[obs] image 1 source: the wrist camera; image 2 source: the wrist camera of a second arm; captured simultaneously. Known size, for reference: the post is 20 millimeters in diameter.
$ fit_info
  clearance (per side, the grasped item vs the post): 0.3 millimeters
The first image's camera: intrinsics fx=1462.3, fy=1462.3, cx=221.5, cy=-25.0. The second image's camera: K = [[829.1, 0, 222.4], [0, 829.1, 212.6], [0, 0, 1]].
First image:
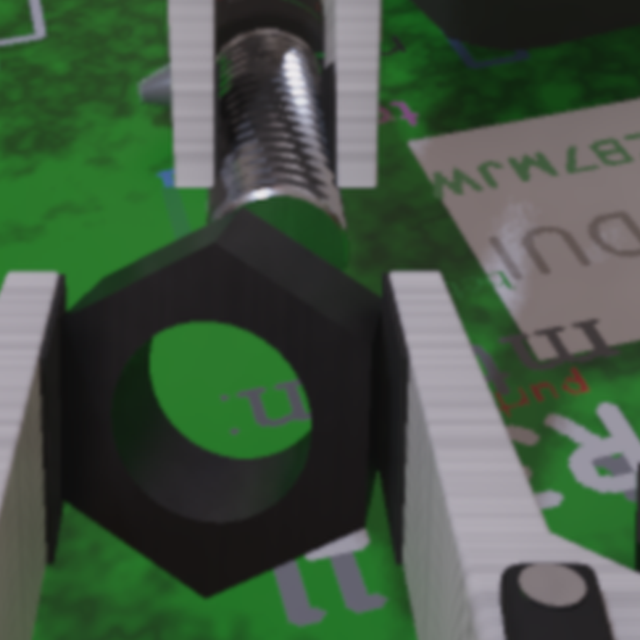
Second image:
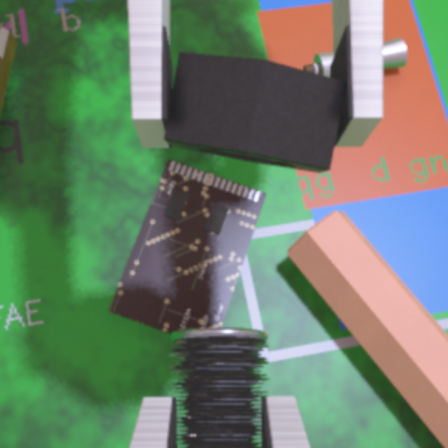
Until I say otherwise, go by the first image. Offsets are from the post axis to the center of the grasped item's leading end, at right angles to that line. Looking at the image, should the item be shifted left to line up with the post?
No
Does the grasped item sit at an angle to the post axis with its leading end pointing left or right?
right
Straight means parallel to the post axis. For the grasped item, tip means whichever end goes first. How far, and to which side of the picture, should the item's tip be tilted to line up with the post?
10° to the left
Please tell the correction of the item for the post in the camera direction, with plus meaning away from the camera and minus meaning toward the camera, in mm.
+6.0 mm
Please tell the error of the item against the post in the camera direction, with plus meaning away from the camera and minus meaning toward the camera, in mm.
-6.0 mm
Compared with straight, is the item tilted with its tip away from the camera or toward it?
It's tilted with its tip away from the camera.
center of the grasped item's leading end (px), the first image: (239,368)
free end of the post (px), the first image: (277,253)
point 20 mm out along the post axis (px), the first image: (283,338)
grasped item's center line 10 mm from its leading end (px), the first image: (222,398)
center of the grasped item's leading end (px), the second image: (246,157)
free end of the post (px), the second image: (219,333)
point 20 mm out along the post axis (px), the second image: (218,234)
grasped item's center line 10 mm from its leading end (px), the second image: (255,108)
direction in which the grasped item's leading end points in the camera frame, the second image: [-0.18, 0.98, 0.03]
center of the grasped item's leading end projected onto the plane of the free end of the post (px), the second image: (248,329)
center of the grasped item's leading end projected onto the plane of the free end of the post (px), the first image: (236,216)
